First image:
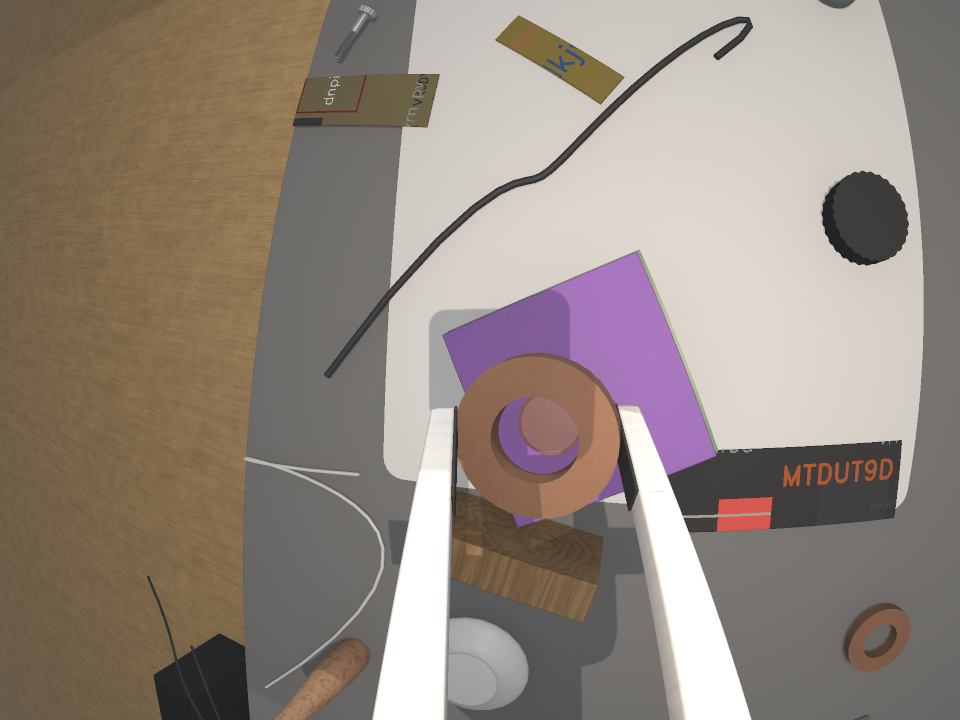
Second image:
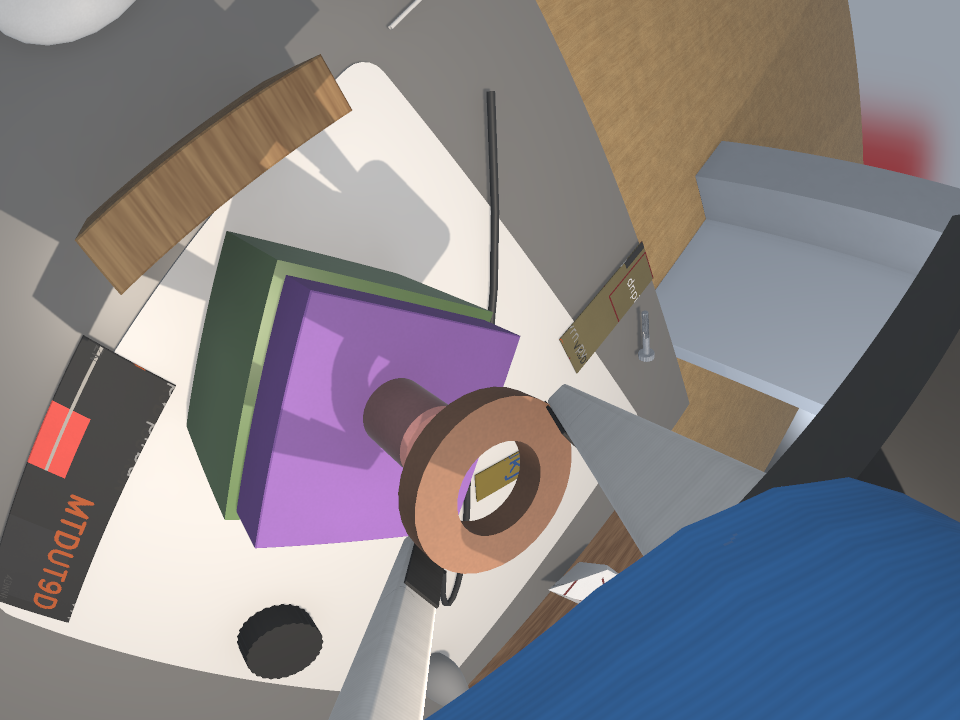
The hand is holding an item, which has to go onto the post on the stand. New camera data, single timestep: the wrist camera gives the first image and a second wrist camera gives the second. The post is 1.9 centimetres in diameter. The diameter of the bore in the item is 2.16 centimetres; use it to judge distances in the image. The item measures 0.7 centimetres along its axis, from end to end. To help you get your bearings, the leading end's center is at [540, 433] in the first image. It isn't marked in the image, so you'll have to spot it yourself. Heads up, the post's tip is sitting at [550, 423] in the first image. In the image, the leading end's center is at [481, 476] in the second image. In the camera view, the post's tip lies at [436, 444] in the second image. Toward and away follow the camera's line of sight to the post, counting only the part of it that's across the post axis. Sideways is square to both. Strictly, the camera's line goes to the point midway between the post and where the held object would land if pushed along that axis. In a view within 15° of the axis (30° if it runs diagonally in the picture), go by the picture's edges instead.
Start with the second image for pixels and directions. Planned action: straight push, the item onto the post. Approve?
No. Tilt the item's tail end 2° toward the bottom of the picture and 7° away from the viewer, pivoting on its leading end. Then push it straight on.
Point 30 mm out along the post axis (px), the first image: [533, 441]
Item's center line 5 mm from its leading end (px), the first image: [535, 438]
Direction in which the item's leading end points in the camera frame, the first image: [0.31, -0.14, 0.94]
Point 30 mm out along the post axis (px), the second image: [522, 510]
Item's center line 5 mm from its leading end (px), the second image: [495, 485]
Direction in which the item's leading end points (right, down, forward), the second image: [-0.58, -0.22, 0.78]
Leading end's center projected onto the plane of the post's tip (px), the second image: [436, 442]
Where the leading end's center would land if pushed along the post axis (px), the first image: [548, 423]

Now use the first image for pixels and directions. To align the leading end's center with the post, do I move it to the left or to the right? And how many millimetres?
0 mm

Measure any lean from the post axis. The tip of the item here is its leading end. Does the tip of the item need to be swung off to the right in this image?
No.
